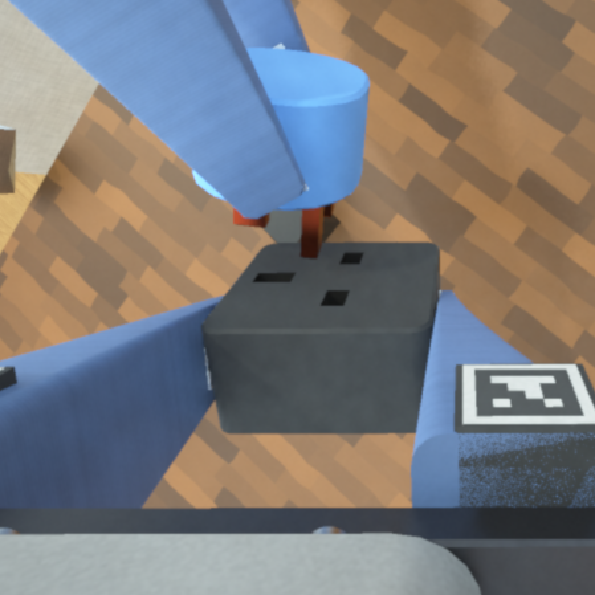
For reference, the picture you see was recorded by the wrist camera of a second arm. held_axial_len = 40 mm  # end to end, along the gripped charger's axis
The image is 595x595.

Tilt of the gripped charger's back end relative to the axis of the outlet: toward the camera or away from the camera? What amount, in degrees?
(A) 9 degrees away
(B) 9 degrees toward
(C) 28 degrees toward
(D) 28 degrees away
B

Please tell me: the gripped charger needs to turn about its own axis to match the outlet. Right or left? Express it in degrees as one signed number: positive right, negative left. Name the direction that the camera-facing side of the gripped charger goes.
-3

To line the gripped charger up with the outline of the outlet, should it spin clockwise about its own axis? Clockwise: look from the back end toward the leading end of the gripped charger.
Yes

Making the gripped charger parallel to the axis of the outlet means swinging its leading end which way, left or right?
Right

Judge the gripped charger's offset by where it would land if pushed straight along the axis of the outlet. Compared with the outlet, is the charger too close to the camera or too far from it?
Too far

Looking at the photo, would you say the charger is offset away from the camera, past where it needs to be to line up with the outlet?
Yes
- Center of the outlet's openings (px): (305, 277)
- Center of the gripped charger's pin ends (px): (281, 227)
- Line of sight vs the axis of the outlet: 65 degrees
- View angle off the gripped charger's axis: 61 degrees
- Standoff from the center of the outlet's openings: 8.2 mm
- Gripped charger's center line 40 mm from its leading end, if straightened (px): (260, 66)
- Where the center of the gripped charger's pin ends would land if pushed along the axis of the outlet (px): (285, 256)
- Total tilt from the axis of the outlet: 12 degrees
